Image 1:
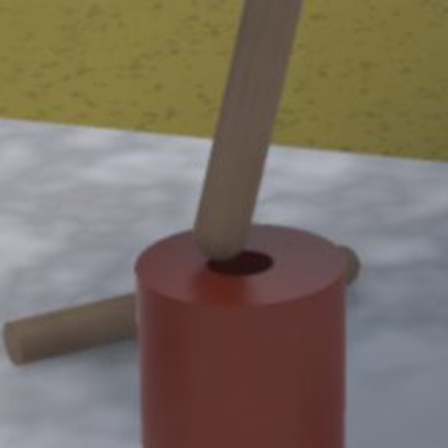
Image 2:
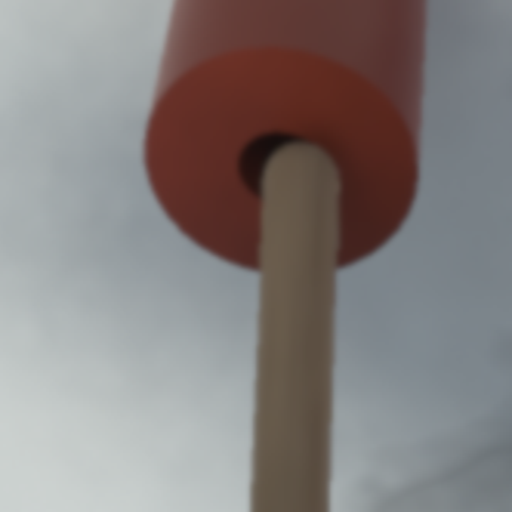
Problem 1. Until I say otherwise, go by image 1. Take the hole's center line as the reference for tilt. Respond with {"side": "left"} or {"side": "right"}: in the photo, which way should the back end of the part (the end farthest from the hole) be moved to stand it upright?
{"side": "left"}
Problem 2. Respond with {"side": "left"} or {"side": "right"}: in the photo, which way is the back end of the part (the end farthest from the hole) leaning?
{"side": "right"}
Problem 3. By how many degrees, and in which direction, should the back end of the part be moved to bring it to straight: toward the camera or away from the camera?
10.2°, toward the camera
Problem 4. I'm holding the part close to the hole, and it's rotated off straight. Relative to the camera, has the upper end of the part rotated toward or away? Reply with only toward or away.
away
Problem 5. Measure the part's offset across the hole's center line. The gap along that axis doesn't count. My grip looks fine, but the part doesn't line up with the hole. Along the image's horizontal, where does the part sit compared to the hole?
To the left of it.
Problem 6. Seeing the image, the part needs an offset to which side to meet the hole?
The right
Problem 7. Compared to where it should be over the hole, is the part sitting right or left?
left
